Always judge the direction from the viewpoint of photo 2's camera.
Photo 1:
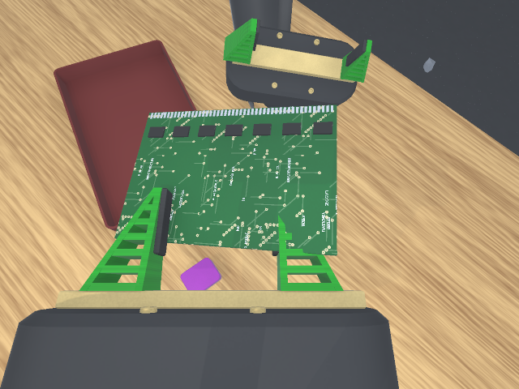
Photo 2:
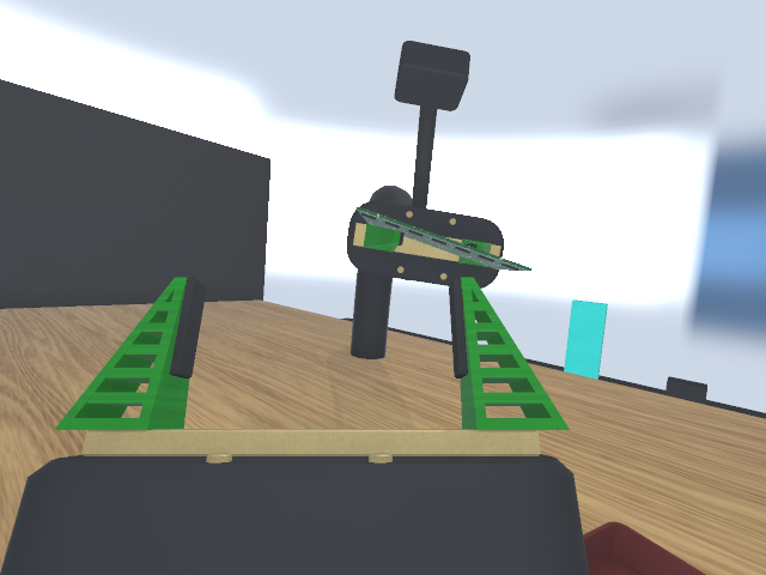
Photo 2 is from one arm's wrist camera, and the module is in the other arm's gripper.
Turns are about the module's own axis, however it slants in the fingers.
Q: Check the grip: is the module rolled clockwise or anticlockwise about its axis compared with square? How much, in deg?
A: 11° clockwise
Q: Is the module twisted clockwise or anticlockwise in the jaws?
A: clockwise
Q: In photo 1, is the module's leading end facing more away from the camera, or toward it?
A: away
